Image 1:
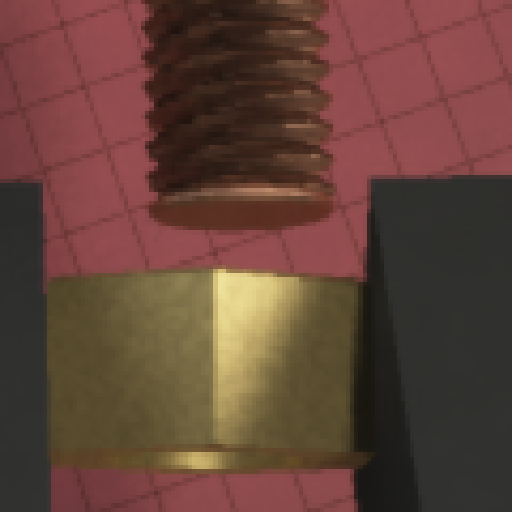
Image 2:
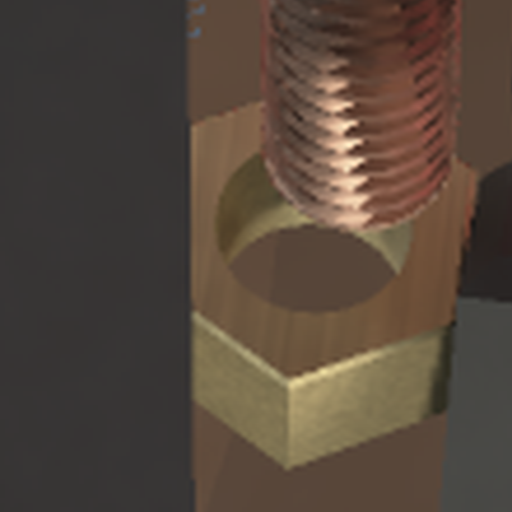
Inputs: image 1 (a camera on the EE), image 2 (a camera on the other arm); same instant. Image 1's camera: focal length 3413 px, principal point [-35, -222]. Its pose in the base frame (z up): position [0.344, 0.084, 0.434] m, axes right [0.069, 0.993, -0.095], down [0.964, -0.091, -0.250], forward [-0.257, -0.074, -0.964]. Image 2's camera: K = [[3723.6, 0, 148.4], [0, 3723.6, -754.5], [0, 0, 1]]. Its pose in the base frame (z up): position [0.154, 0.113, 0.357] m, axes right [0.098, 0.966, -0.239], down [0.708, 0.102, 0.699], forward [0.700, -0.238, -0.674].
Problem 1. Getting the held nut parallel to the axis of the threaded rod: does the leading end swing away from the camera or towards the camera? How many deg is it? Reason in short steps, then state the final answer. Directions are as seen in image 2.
Leading end at [313, 224]
10 mm back along its center line: [310, 323]
If it were straight, that would be at [313, 328]
The difference has a component of 5.5 px away from the camera
At about 16.61 px/mm, that's 5.5 / 16.61 = 0.3 mm
Its tail end leans asin(0.3 / 10) = 2° that way, so its leading end points towards the camera
=> away, 2 degrees
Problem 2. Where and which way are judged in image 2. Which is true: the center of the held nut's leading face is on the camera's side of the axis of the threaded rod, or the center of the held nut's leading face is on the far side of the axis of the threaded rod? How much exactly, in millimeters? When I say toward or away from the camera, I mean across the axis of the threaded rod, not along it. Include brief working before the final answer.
Image 2: leading end at [313, 224], threaded rod at [358, 153]
Image 1: leading end at [204, 289], threaded rod at [241, 216]
Let g be the gap along the axis, d the offset away from image 2's camera, and s the offset to the right in image 2
s ≈ -2.3 mm
In image 2 it looks 3.6 mm out along the axis: 0.56 g - 0.83 d - 0.01 s = 3.6
In image 1 it looks 3.6 mm out along the axis: 0.98 g + 0.17 d + 0.03 s = 3.6
Solving: g = 4.0 mm, d = -1.6 mm
=> camera's side, 1.6 mm
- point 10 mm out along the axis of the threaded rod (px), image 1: [248, 412]
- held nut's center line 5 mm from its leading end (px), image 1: [205, 389]
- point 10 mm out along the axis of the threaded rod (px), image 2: [357, 261]
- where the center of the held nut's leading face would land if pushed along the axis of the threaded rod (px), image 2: [313, 179]
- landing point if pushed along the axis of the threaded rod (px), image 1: [202, 209]
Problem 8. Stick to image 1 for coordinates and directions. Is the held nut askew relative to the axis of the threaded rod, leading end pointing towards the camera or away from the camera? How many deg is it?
towards, 2 degrees
